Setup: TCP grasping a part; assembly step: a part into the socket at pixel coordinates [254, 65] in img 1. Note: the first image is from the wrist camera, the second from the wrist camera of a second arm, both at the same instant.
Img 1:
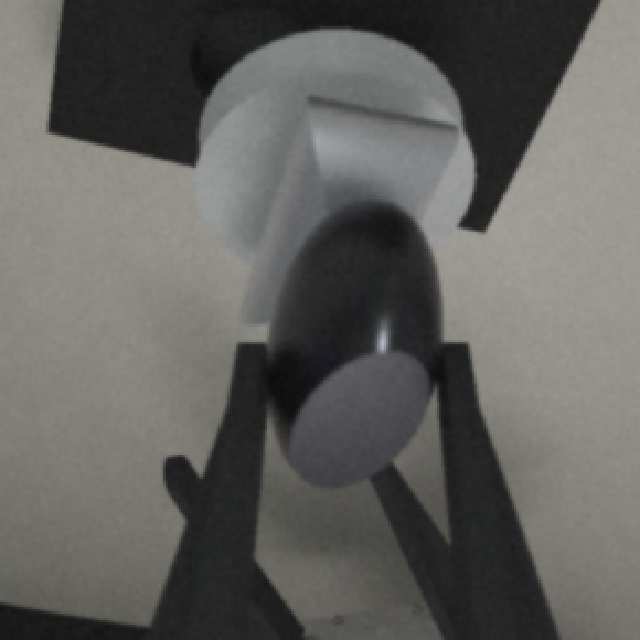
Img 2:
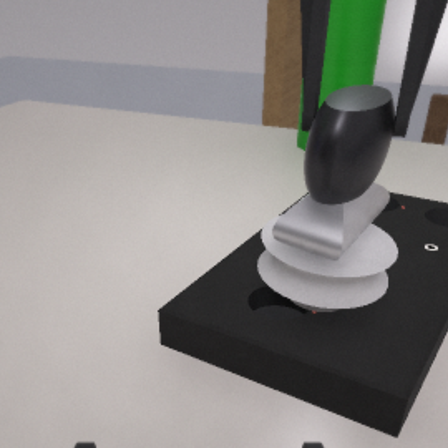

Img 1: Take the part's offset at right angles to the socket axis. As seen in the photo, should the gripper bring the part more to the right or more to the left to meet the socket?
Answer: It should bring it more to the left.
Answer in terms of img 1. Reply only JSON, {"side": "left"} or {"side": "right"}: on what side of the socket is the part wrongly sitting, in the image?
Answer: {"side": "right"}
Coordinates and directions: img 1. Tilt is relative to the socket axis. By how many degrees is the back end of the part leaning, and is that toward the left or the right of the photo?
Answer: 4°, toward the right.
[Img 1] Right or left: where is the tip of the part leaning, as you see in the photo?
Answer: left
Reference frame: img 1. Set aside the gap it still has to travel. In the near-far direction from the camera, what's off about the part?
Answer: It's too far from the camera.
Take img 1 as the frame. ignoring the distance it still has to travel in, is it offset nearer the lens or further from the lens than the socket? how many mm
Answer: further from the lens, 3.0 mm
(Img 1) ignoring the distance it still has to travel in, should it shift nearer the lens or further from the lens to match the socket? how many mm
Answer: nearer the lens, 3.0 mm
